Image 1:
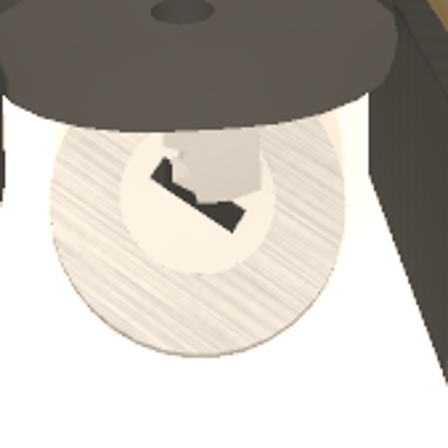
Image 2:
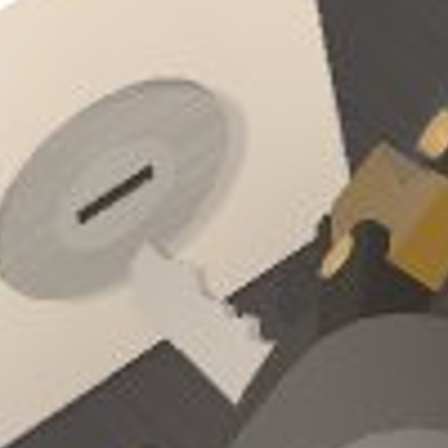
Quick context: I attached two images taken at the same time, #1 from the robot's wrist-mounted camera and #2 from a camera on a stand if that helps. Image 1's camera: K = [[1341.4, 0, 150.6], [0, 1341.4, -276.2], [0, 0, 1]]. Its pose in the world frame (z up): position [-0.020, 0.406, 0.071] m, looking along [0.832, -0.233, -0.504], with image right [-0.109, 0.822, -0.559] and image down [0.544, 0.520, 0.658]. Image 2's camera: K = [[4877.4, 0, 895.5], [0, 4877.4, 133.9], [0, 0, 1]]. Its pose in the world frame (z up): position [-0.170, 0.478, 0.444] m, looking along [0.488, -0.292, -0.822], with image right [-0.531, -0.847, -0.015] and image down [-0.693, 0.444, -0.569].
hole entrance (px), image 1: [197, 194]
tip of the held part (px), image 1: [212, 191]
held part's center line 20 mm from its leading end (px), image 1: [200, 111]
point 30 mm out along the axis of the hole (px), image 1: [206, 64]
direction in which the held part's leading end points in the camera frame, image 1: [0.08, 0.58, 0.81]
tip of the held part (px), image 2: [144, 253]
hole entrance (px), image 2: [115, 194]
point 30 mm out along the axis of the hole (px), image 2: [288, 386]
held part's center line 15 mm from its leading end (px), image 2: [235, 340]
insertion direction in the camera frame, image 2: [-0.64, -0.63, 0.44]
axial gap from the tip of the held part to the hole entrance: 8.8 mm
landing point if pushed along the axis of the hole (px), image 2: [93, 198]
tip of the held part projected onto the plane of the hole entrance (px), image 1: [209, 222]

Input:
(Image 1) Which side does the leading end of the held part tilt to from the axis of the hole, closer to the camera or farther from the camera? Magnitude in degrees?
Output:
2.3° farther

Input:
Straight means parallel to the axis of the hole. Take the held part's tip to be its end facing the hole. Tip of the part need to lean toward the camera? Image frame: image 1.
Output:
Yes

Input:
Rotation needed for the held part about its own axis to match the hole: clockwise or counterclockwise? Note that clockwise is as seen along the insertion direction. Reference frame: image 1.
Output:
clockwise

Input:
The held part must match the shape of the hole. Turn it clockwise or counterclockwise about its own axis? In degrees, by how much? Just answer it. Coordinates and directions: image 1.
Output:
35.4° clockwise

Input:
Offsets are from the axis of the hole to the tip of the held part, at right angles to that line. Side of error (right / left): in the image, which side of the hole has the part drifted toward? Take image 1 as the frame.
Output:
Right

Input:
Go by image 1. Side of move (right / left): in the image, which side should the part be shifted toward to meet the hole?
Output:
Left

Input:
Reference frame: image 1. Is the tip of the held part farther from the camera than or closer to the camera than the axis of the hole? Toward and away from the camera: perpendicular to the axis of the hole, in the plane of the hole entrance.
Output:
closer

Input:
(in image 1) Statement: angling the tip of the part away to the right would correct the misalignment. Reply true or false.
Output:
false

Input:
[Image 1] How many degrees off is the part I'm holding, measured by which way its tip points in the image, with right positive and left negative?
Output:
4.3°
